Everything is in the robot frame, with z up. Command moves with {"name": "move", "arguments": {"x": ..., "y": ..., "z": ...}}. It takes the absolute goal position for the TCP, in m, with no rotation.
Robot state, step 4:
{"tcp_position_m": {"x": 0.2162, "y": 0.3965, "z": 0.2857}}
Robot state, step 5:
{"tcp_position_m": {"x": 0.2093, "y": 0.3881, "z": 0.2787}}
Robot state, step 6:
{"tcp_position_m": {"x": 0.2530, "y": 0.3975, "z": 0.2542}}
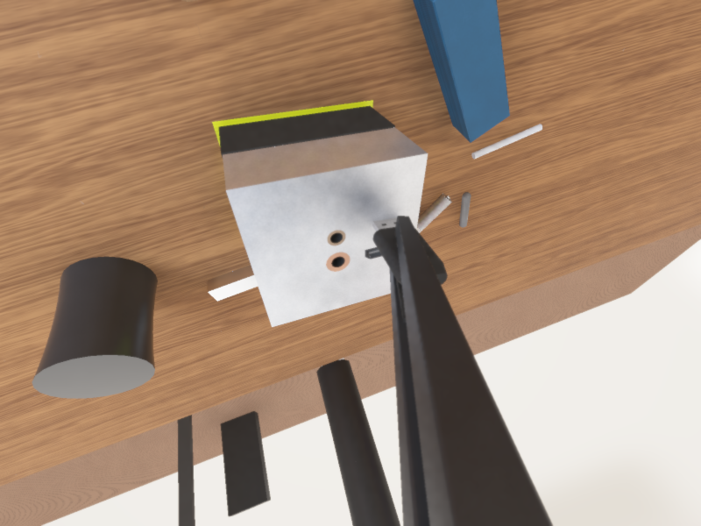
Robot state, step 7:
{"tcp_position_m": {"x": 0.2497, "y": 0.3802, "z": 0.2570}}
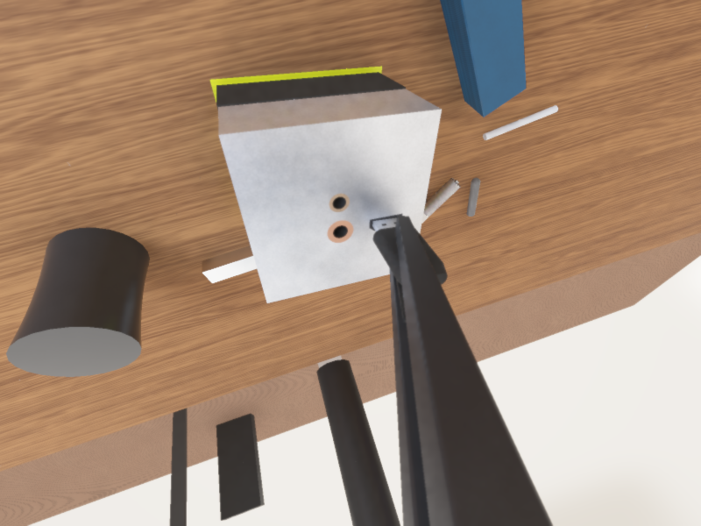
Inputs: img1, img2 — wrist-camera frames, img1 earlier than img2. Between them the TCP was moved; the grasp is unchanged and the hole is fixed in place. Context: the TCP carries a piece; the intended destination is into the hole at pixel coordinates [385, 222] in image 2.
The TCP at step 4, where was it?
{"x": 0.2162, "y": 0.3965, "z": 0.2857}
